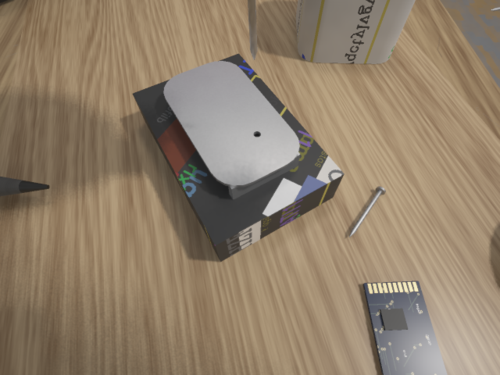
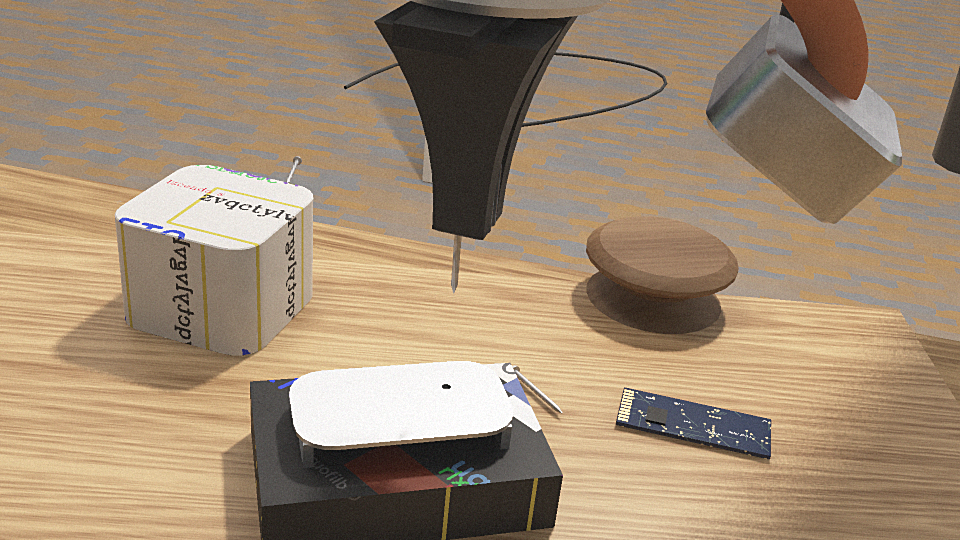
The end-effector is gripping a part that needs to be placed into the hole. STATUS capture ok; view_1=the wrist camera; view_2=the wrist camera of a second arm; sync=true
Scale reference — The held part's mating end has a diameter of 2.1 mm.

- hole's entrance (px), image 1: [257, 134]
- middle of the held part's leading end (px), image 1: [254, 59]
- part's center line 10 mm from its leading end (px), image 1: [252, 28]
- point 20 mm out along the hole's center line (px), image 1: [257, 97]
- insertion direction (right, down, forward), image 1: [0.00, 0.51, 0.86]
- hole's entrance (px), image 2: [446, 386]
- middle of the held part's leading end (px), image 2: [453, 293]
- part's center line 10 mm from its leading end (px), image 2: [455, 264]
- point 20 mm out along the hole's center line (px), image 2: [450, 334]
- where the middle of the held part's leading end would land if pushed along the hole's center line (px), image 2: [445, 388]
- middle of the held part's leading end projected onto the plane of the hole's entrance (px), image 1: [254, 134]
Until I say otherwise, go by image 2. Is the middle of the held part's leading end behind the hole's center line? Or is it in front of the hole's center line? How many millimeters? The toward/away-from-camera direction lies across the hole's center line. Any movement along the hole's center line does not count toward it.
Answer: 1.2 mm in front
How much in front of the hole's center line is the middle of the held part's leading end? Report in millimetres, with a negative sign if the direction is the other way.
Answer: +1.2
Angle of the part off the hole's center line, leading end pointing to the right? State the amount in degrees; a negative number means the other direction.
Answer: +1
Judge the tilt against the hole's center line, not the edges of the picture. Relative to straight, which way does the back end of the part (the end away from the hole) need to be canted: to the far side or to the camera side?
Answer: Far side
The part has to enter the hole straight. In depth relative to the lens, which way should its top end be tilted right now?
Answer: Away from the lens
